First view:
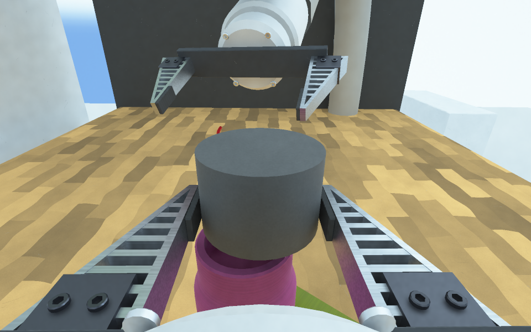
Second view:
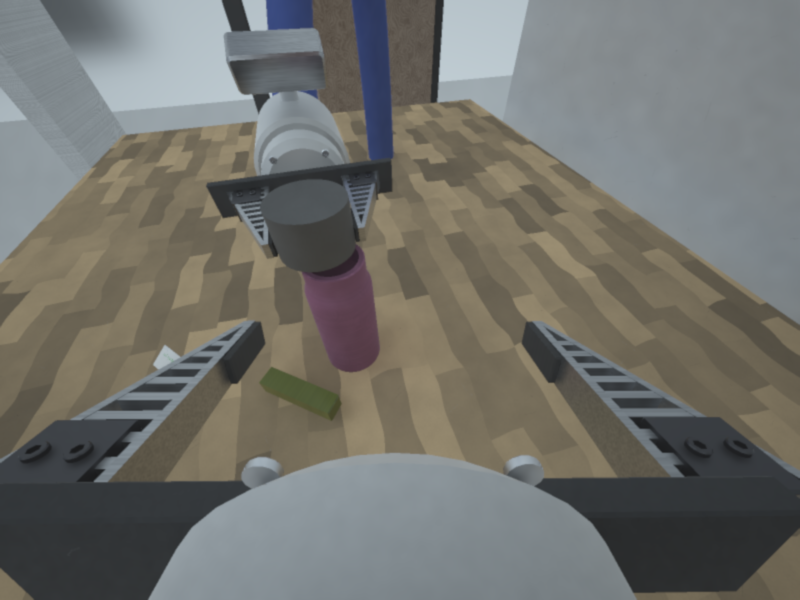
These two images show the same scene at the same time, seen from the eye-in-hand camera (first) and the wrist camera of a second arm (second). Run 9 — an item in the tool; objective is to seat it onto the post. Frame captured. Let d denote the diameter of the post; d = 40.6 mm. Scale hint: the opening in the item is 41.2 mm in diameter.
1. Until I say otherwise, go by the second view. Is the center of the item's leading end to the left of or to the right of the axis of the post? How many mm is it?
Left, 6.5 mm
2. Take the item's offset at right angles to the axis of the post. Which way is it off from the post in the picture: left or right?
Left
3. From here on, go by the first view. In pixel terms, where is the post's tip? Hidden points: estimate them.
[244, 238]
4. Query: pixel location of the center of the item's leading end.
[260, 219]
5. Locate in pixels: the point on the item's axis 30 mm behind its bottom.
[260, 148]
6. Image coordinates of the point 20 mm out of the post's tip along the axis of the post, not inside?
[243, 197]
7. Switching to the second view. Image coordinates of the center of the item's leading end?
[318, 246]
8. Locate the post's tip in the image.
[332, 258]
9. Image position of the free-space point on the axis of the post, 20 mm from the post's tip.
[325, 231]
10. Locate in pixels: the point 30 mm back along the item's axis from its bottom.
[305, 201]
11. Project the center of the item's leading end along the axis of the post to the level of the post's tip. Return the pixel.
[321, 259]
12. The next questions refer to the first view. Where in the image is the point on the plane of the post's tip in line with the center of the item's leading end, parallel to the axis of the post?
[260, 239]
